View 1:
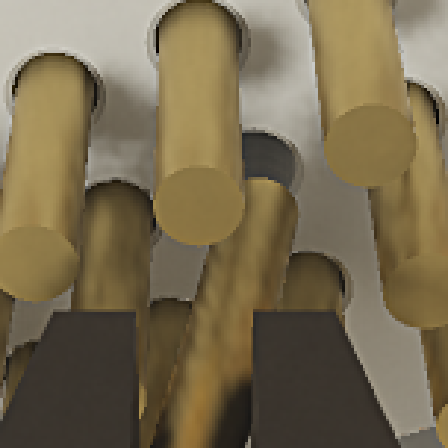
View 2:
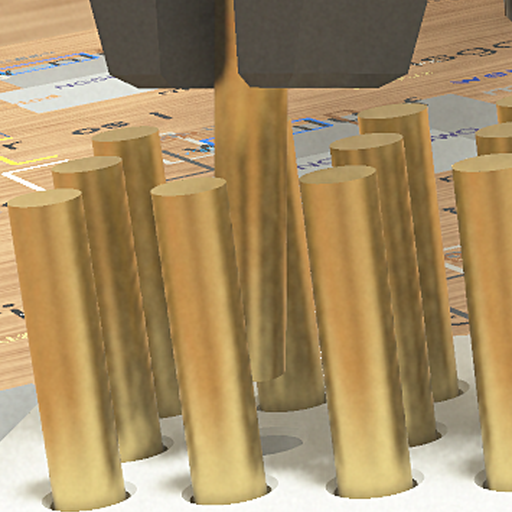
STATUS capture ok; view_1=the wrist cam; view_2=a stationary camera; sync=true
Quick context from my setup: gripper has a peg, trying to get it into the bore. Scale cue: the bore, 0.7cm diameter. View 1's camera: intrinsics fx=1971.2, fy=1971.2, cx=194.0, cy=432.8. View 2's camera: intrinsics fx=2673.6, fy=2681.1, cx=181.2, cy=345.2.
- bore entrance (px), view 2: (262,441)
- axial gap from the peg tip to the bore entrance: 7 mm
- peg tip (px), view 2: (250,369)
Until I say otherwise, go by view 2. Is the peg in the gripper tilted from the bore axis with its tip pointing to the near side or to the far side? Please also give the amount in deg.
far side, 5 degrees
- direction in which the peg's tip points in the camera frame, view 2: [0.01, 0.94, 0.35]
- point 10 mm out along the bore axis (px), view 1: (256,233)
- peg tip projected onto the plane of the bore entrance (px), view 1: (257,172)
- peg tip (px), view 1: (260,212)
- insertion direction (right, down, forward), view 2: [0.13, 0.96, 0.26]
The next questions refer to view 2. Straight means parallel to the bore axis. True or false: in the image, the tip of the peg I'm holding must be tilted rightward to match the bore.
True
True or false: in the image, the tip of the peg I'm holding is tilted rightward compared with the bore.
False
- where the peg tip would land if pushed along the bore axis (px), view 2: (259,441)
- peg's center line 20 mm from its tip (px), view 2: (250,148)
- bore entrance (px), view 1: (253,172)
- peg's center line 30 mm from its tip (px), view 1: (202,432)
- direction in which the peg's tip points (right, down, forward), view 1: [0.16, -0.59, 0.80]
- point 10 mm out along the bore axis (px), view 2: (248,332)
